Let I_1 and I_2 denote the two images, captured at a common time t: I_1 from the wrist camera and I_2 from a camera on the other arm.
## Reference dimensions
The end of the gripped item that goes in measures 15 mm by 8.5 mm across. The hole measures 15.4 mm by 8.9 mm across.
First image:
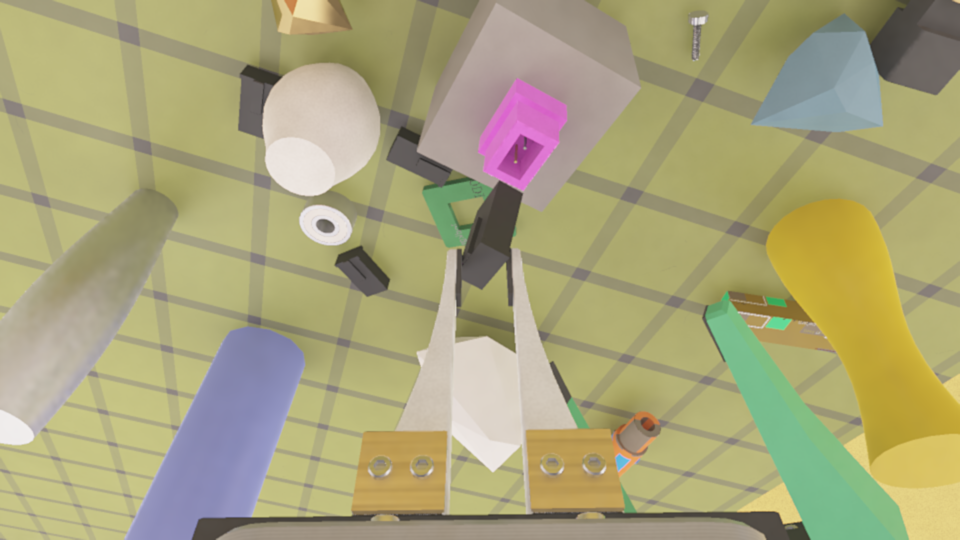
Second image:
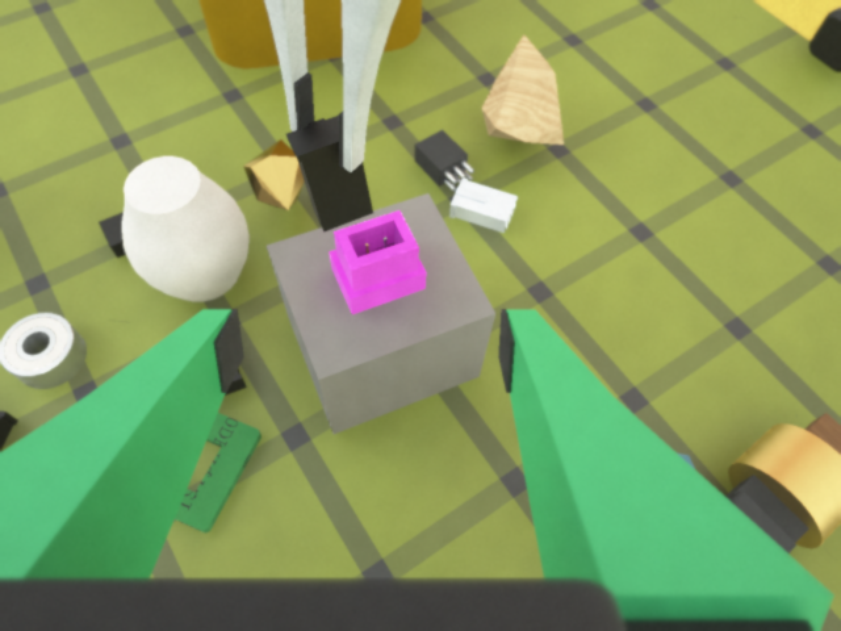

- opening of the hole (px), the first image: [520, 157]
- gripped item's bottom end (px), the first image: [499, 201]
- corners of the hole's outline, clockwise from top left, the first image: [520, 133], [544, 146], [519, 180], [496, 169]
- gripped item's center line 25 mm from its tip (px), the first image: [484, 256]
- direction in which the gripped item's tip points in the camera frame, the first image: [0.20, -0.70, 0.68]
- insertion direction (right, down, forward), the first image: [0.08, -0.70, 0.71]
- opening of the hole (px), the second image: [376, 238]
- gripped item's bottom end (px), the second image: [343, 213]
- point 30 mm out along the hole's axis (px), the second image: [372, 171]
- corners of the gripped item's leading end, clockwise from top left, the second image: [314, 212], [363, 194], [373, 213], [324, 233]
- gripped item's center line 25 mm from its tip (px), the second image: [326, 146]
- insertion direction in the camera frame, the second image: [-0.03, 0.49, 0.87]
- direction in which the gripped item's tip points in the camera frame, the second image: [0.08, 0.54, 0.84]
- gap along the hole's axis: 14.5 mm
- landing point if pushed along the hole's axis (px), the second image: [347, 243]
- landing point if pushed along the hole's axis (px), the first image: [502, 174]

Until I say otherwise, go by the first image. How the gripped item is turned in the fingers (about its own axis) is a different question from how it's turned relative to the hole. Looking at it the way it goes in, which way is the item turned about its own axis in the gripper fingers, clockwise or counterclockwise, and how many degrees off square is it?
28° clockwise

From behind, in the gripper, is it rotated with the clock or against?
with

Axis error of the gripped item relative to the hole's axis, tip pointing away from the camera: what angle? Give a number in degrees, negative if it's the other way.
-1

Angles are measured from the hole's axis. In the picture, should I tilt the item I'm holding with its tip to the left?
Yes

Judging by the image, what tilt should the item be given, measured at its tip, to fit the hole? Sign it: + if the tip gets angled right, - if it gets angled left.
-7°

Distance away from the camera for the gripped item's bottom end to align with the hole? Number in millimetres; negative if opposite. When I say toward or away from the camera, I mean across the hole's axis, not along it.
-6.9

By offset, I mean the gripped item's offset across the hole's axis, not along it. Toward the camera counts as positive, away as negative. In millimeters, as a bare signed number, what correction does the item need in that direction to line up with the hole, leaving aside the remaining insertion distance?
6.9

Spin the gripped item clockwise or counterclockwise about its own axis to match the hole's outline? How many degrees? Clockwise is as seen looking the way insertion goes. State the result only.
0°

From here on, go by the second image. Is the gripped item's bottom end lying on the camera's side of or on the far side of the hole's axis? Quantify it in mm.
camera's side, 0.9 mm
